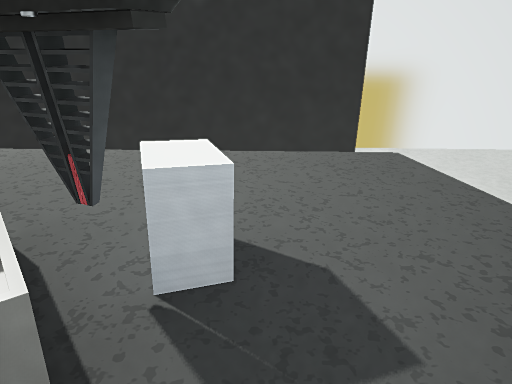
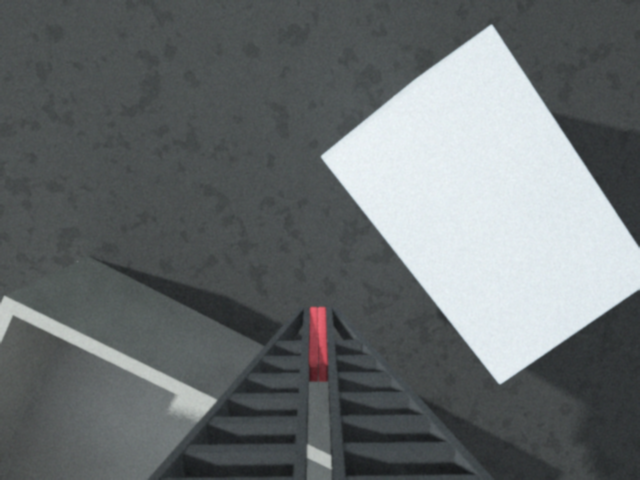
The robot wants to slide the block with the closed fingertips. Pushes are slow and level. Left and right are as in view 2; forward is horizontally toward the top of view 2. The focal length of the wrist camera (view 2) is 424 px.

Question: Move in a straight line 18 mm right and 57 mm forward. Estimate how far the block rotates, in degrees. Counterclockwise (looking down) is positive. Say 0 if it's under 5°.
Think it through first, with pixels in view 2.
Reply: The push goes from (317, 314) to (389, 104).
In view 2, it goes mostly up.
The center of mass is at (448, 202). Projected to the push's height, it's at (458, 205).
The push's line passes left of the center of mass.
Pushing up, left of the center of mass, turns it clockwise.
Answer: -39

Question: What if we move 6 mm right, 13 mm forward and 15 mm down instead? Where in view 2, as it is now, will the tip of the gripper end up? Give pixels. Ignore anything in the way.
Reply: (336, 257)

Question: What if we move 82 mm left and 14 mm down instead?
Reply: (60, 298)

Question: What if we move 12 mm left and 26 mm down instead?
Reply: (283, 286)
